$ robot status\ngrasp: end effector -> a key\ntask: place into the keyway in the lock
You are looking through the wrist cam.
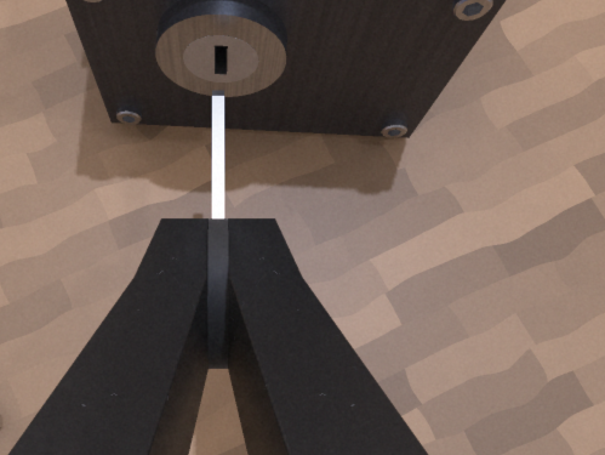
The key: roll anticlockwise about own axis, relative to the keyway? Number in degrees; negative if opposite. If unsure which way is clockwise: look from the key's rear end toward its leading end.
0
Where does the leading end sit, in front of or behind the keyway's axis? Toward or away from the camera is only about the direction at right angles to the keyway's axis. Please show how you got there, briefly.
Leading end at (218, 94), keyway at (220, 60)
Gap along the axis ≈ 8.4 mm
Pushed straight in, it lands at (220, 53)
Its miss has a component of 6.5 px toward the viewer
Scale that way ≈ 3.34 px/mm
Offset = 6.5 / 3.34 = 1.9 mm
Final answer: In front
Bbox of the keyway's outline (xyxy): [214, 45, 227, 74]
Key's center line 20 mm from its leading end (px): (218, 196)
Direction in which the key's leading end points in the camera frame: [0.00, -0.98, 0.22]
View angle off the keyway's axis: 55°
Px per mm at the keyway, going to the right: 5.3
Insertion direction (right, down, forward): [0.06, -0.97, 0.22]
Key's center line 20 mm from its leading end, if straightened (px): (211, 196)
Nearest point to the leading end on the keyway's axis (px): (218, 100)
